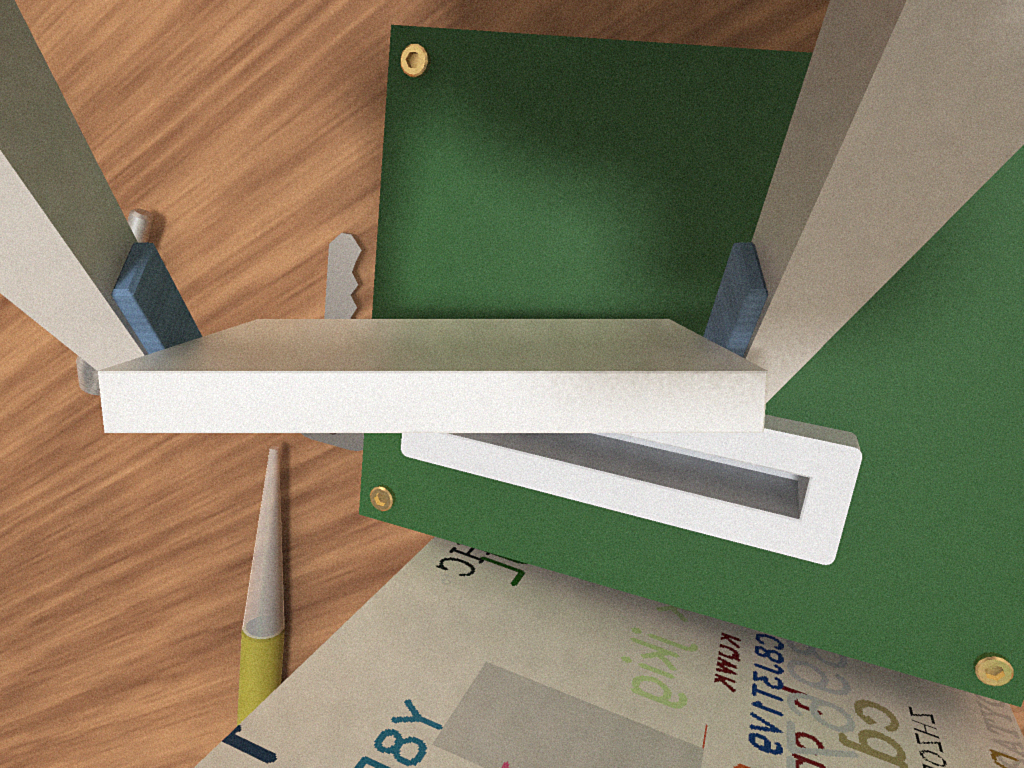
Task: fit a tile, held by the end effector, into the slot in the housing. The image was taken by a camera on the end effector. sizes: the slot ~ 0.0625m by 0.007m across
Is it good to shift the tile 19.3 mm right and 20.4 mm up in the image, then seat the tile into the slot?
Not yet. That move goes the wrong way. Swing the tile's rear end 20° left and 3° down in the image, pivoting on its leading end. Twist it 8° clockwise, as seen from its rear end. Move the tile 19.3 mm right and 20.4 mm down in the image. Then guide it straight in.
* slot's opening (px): (606, 452)
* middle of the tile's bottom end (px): (463, 338)
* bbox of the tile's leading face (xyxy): [258, 318, 668, 357]
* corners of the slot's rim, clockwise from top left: (437, 393), (809, 478), (799, 520), (433, 430)
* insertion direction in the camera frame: [0.34, -0.23, 0.91]
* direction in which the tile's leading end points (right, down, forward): [0.00, -0.19, 0.98]
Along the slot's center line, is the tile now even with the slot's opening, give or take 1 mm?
no
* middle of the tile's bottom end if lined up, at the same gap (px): (585, 481)
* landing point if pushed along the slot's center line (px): (496, 324)
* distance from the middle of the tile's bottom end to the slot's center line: 28.1 mm
